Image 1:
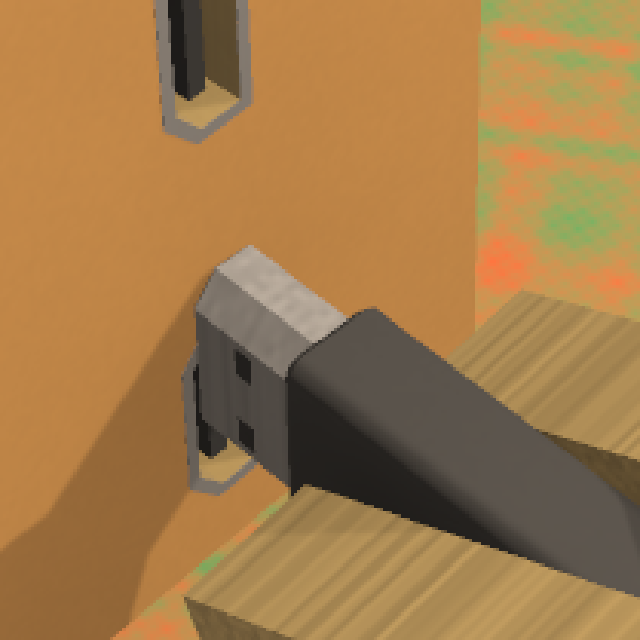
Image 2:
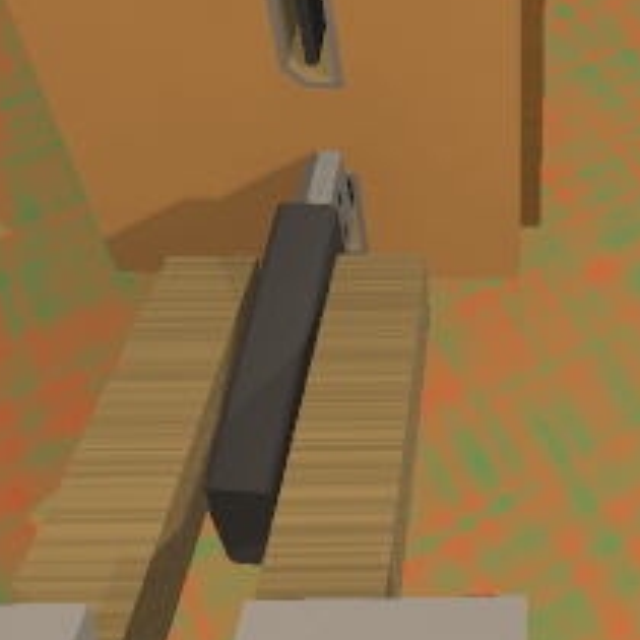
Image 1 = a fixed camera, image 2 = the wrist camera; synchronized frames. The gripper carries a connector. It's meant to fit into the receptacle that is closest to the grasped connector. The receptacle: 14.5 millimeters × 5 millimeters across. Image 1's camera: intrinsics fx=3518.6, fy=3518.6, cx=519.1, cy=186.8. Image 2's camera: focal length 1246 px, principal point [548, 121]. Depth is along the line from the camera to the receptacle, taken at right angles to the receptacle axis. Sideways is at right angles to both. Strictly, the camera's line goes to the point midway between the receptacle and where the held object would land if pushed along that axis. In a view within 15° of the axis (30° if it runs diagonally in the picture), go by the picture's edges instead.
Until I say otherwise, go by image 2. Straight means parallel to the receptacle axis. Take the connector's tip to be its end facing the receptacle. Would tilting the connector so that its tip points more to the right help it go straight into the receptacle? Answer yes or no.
no

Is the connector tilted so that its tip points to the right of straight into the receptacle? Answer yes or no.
yes

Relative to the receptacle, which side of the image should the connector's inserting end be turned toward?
Left

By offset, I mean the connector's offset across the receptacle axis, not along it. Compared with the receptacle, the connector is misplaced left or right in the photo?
Left

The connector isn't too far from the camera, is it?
No, it isn't.
